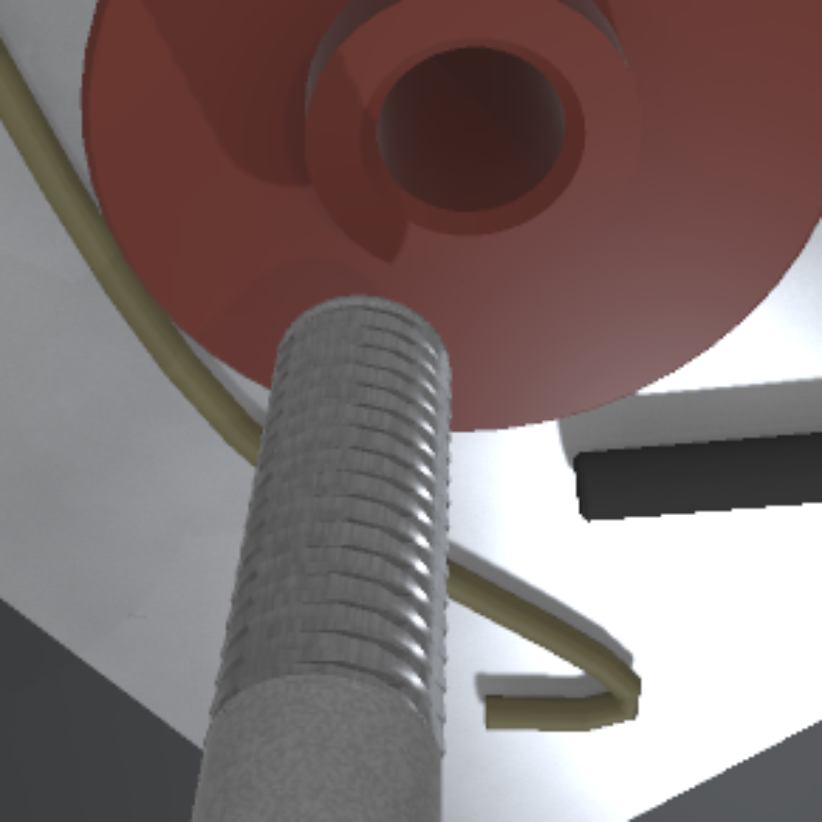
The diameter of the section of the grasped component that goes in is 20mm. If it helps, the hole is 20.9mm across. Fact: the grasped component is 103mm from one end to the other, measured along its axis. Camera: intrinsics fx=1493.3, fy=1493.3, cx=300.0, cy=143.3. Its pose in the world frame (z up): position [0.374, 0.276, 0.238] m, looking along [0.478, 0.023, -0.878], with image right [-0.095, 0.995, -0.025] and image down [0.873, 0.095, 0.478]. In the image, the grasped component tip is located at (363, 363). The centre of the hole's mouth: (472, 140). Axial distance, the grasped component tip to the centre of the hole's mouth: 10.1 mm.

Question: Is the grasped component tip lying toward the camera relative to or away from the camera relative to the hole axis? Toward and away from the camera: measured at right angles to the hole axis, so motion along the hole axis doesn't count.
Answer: Away
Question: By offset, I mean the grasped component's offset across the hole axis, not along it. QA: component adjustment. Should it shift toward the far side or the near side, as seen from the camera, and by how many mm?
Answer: Near side, 21.7 mm
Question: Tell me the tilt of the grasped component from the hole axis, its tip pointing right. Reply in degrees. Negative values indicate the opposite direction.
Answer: 4.3
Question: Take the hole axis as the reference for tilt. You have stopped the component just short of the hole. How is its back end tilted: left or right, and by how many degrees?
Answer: Left, 4.3°
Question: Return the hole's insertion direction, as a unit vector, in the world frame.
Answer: [0.00, 0.00, -1.00]
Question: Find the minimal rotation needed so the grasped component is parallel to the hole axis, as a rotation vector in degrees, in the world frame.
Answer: [-4, -1, 0]
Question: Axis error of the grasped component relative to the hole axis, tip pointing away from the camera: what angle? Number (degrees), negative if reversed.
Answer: -0.3
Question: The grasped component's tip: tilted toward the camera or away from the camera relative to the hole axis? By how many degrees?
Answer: Toward, 0.3 deg
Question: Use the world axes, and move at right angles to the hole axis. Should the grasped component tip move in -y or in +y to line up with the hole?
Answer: +y
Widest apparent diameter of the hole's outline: 190 px
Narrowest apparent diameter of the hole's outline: 164 px
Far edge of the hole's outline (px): (476, 220)
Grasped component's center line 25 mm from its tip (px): (347, 520)
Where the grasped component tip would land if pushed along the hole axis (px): (362, 311)
